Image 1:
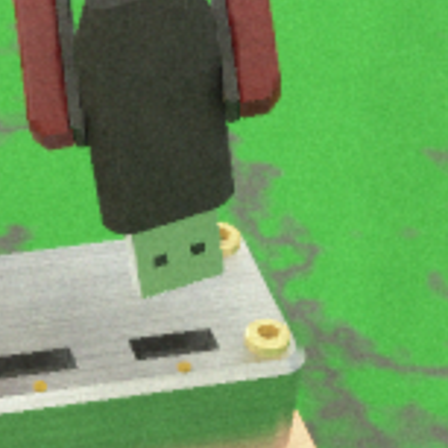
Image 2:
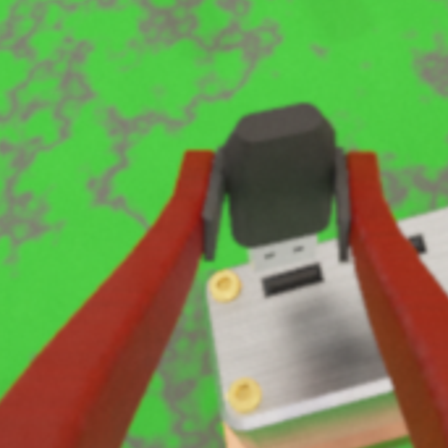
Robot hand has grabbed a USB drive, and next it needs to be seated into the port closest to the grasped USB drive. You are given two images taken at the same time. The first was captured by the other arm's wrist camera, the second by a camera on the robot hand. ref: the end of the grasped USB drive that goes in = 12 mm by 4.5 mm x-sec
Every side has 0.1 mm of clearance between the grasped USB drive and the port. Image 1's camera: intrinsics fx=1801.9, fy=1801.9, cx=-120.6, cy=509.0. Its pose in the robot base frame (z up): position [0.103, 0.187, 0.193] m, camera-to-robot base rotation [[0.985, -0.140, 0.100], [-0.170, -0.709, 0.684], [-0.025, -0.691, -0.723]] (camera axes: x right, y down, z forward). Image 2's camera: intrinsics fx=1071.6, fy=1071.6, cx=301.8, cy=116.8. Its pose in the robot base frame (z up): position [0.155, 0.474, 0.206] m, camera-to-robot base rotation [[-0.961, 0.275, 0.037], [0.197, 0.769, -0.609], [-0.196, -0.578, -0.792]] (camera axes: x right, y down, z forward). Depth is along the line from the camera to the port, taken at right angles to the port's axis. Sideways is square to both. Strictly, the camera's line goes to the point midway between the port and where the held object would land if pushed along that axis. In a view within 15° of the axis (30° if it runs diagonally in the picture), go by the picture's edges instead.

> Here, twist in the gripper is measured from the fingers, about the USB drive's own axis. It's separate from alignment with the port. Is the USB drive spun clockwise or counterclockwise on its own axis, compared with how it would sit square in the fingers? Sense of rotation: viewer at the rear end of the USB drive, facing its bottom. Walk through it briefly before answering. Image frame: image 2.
Across its bottom, its midline runs from (250, 263) to (313, 248)
Square in the fingers, that would run from (249, 255) to (314, 256)
So it's rolled about 15° counterclockwise
So: counterclockwise
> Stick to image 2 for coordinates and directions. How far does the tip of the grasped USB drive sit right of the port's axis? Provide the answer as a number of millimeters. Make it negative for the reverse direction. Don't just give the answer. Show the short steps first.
Bottom at (281, 255), port at (292, 280)
Gap along the axis ≈ 11.3 mm
Pushed straight in, it lands at (294, 283)
Its miss has a component of 0.2 px right
Scale that way ≈ 5.17 px/mm
Offset = 0.2 / 5.17 = 0.0 mm
So: 0.0
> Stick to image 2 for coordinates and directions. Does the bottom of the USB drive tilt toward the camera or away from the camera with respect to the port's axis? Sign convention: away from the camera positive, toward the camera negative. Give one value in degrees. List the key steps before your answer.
Bottom at (281, 255)
30 mm back along its center line: (280, 172)
If it were straight, that would be at (243, 168)
The difference has a component of 16.2 px toward the camera
At about 5.0 px/mm, that's 16.2 / 5.0 = 3.2 mm
Its rear end leans asin(3.2 / 30) = 6° that way, so its bottom points away from the camera
So: +6
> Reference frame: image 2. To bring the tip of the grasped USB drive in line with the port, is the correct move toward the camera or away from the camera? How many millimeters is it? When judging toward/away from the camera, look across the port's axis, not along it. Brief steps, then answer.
Image 2: bottom at (281, 255), port at (292, 280)
Image 1: bottom at (178, 278), port at (173, 344)
Let g be the gap along the axis, d the offset away from image 2's camera, and s the offset to the right in image 2
s ≈ 0.0 mm
In image 2 it looks 4.9 mm out along the axis: 0.5 g + 0.87 d = 4.9
In image 1 it looks 9.0 mm out along the axis: 0.76 g - 0.56 d - 0.33 s = 9.0
Solving: g = 11.2 mm, d = -0.8 mm
So: away, 0.8 mm
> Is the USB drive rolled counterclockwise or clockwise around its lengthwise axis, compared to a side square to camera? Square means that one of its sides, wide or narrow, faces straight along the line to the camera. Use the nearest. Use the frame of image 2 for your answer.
counterclockwise
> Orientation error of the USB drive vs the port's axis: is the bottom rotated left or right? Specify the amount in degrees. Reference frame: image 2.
left, 10°
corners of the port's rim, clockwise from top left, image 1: (127, 339), (210, 328), (220, 349), (136, 360)
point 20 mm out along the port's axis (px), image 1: (187, 231)
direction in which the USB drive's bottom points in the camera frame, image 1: [0.22, 0.70, 0.67]
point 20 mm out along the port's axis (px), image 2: (269, 229)
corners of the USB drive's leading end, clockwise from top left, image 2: (247, 252), (310, 238), (316, 259), (253, 273)
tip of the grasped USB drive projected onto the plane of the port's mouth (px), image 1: (170, 340)
